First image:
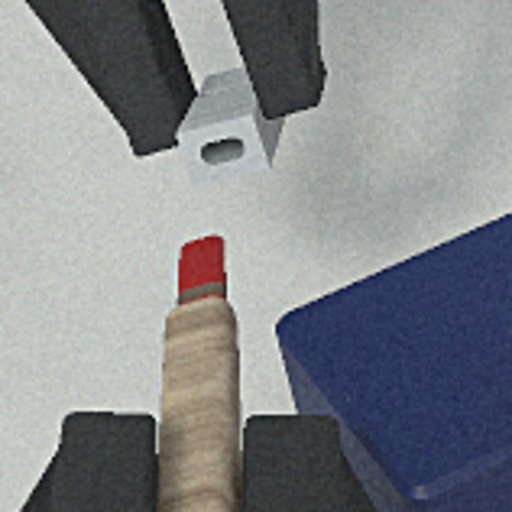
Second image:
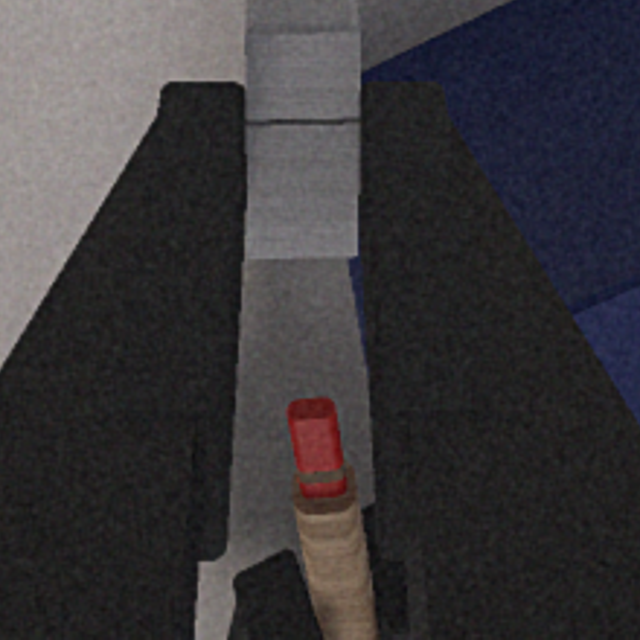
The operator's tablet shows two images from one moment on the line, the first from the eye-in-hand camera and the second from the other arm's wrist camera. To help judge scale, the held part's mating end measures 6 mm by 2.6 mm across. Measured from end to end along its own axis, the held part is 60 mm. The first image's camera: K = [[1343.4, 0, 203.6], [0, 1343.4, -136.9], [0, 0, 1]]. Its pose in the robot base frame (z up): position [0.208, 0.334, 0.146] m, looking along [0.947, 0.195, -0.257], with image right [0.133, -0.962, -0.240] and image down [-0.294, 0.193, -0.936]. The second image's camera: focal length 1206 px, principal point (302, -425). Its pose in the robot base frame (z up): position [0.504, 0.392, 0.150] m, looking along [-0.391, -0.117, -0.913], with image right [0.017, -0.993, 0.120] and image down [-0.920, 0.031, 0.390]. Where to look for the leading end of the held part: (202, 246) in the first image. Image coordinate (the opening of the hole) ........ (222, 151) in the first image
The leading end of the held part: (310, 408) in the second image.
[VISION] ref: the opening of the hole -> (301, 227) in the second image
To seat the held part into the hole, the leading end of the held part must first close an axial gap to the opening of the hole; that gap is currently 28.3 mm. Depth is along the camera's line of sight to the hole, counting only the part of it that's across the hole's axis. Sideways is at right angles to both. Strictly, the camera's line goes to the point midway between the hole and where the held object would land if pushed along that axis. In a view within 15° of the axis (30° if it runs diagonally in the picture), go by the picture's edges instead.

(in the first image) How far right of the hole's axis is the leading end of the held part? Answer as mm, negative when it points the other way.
2.3
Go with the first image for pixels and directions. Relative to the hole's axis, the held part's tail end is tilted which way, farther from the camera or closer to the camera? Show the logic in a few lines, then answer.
If it were straight, the held part would be seen about 27° from end-on
It's seen about 32° from end-on
Its tail end leans 32 - 27 = 5° farther from the camera, so its tip points closer to the camera
Answer: Farther
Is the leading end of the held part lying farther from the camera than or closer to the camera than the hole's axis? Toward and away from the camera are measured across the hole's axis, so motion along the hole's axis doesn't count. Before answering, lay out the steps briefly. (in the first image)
The first image: tip at (202, 246), hole at (222, 151)
The second image: tip at (310, 408), hole at (301, 227)
Let g be the gap along the axis, d the offset away from the first image's camera, and s the offset to the right in the first image
s ≈ 2.3 mm
In the first image it looks 11.9 mm out along the axis: 0.39 g + 0.92 d - 0.01 s = 11.9
In the second image it looks 19.1 mm out along the axis: 0.73 g - 0.52 d - 0.44 s = 19.1
Solving: g = 28.3 mm, d = 1.0 mm
Answer: Farther
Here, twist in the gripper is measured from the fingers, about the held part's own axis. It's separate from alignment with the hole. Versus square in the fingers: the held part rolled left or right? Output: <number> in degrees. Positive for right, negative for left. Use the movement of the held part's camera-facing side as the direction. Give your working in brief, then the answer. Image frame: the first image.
Across its tip, its midline runs from (180, 253) to (224, 240)
Square in the fingers, that would run from (178, 246) to (225, 247)
So it's rolled about 20° left
Answer: -20
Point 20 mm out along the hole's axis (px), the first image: (199, 205)
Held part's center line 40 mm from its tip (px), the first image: (199, 474)
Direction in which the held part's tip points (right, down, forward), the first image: [0.00, -0.28, 0.96]
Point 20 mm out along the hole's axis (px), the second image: (302, 370)
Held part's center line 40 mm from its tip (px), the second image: (342, 591)
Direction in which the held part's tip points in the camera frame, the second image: [-0.11, -0.90, -0.42]
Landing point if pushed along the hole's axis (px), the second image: (311, 211)
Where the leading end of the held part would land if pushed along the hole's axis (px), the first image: (234, 163)
